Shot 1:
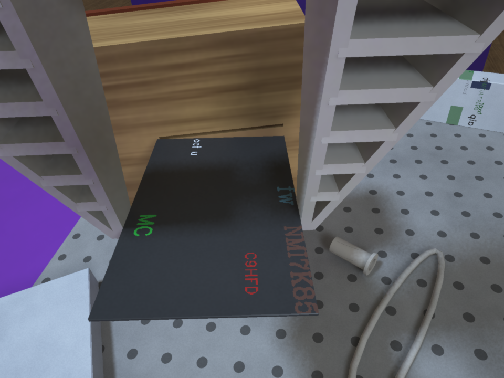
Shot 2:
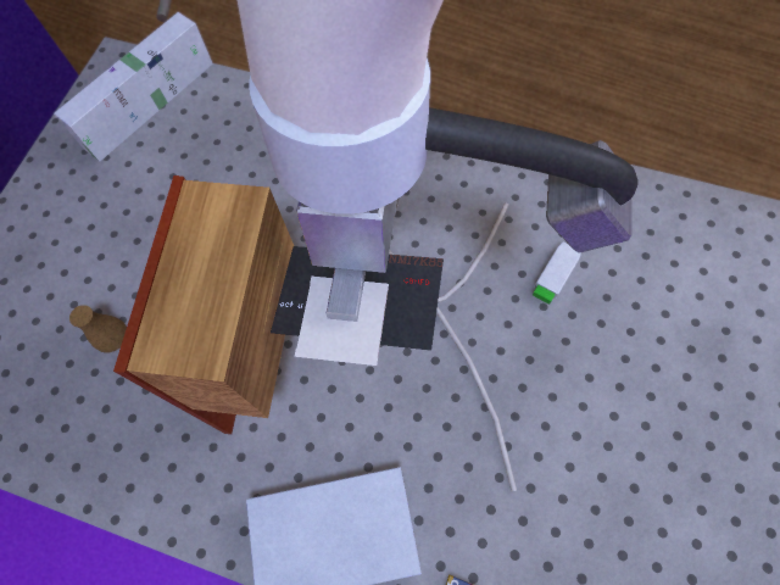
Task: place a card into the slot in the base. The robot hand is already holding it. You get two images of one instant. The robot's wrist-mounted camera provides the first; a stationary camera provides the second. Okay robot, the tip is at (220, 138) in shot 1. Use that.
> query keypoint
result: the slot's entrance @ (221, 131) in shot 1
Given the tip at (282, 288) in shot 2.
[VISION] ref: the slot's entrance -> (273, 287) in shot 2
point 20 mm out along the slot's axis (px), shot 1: (220, 158)
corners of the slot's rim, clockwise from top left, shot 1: (160, 136), (281, 123), (281, 126), (161, 139)
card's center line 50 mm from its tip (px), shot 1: (213, 216)
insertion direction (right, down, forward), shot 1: [-0.04, -0.64, 0.77]
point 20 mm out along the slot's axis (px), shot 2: (308, 290)
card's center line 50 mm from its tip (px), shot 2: (371, 296)
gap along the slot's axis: 5.2 mm
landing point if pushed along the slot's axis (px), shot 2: (272, 287)
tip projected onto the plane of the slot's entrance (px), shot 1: (220, 131)
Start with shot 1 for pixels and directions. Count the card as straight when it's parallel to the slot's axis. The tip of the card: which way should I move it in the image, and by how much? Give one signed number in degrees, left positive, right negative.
2°
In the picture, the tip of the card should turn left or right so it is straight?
left
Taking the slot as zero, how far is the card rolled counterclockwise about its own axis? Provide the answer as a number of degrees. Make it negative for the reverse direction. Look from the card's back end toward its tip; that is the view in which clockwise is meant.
-5
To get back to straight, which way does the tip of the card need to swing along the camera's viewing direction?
Toward the camera
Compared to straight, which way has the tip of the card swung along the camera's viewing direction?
Away from the camera
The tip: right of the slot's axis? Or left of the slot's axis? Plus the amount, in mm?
0.0 mm
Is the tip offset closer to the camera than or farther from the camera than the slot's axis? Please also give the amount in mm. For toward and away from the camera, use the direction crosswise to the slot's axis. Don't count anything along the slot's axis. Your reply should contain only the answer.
closer, 0.1 mm
